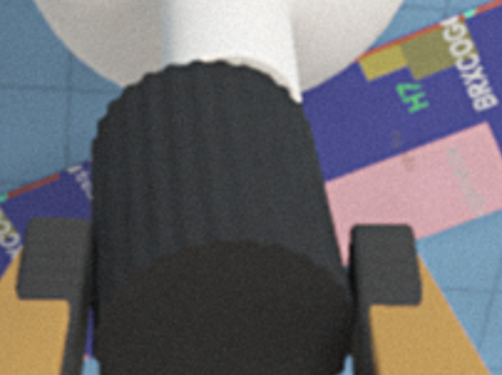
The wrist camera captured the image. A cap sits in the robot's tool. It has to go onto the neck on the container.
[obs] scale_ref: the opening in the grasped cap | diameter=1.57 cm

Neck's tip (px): (230, 112)
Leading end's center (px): (202, 152)
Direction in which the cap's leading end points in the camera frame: [-0.11, -0.55, 0.83]
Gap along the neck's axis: 7 mm
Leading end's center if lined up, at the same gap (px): (233, 156)
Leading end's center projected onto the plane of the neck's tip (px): (201, 108)

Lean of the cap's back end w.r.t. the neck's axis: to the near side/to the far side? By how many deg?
0°

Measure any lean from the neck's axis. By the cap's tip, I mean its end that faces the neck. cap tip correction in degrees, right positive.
3

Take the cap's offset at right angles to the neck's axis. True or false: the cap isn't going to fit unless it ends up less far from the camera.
False
